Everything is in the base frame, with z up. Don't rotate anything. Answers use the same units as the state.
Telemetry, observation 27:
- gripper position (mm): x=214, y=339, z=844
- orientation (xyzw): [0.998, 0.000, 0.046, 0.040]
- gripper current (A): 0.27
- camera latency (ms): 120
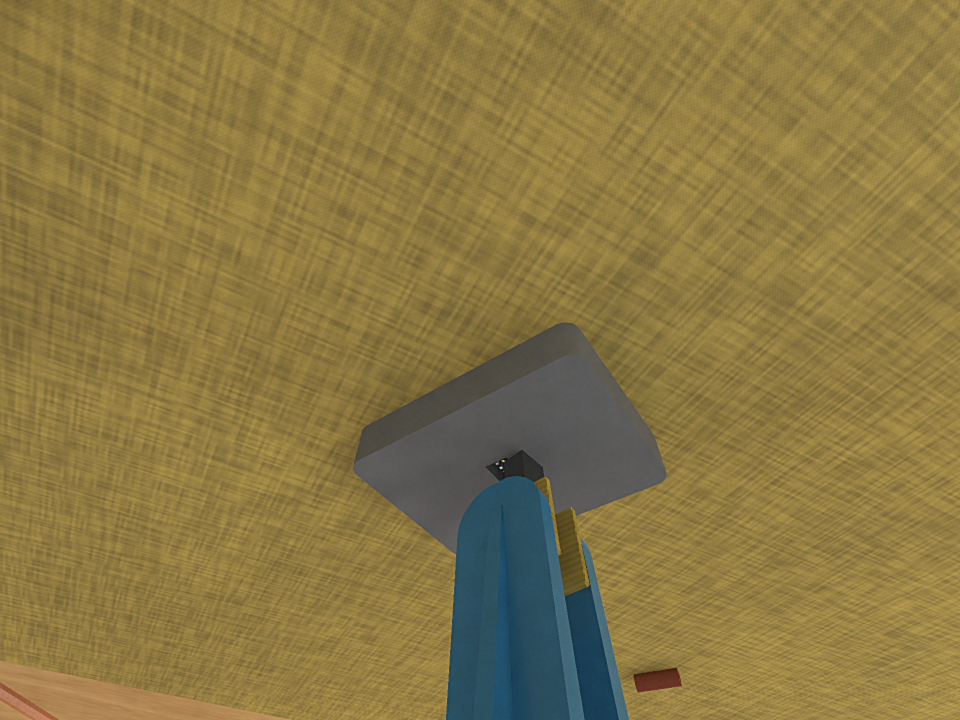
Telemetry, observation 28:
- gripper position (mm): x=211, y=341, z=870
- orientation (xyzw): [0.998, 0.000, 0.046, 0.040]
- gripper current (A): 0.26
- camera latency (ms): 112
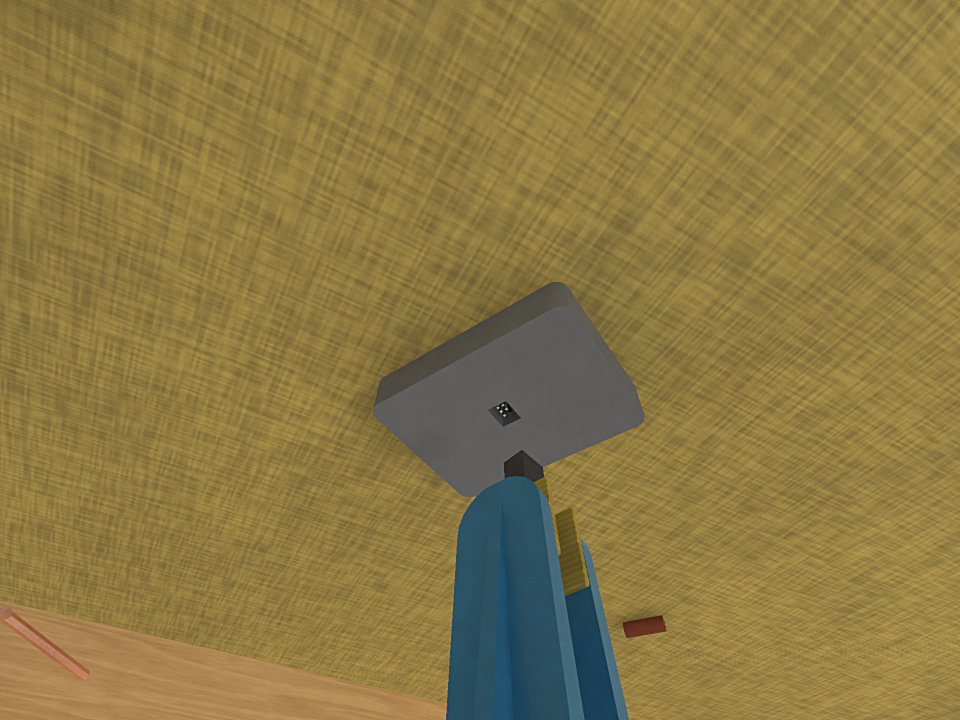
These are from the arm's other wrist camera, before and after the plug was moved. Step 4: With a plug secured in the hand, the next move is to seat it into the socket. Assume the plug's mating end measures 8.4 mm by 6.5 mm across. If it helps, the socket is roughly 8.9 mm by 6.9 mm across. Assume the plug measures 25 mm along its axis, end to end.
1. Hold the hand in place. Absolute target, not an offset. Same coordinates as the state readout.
x=211, y=341, z=870
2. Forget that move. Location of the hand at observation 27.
x=214, y=339, z=844
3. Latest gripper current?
0.26 A
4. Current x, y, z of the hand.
x=211, y=341, z=870
